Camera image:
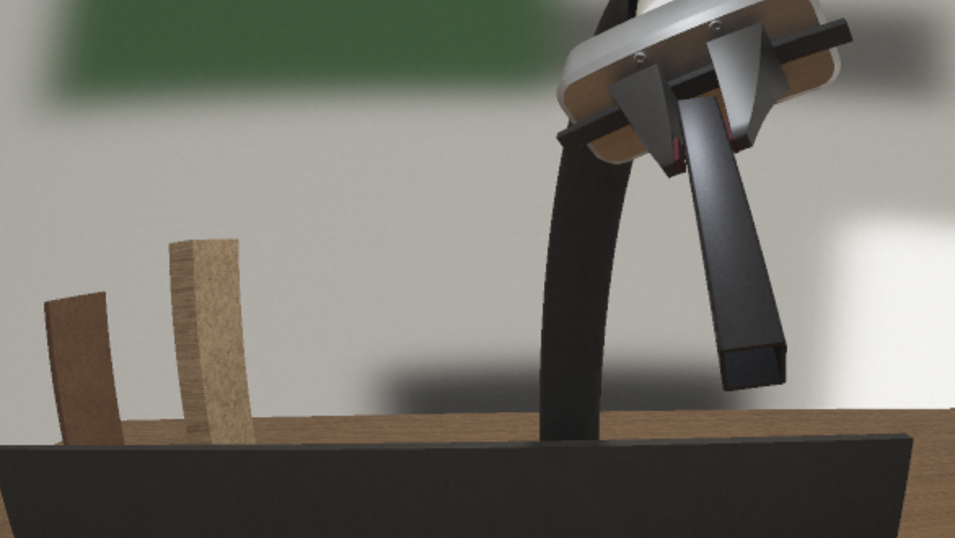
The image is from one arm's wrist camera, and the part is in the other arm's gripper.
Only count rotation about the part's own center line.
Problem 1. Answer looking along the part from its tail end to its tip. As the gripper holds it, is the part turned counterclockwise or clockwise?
counterclockwise
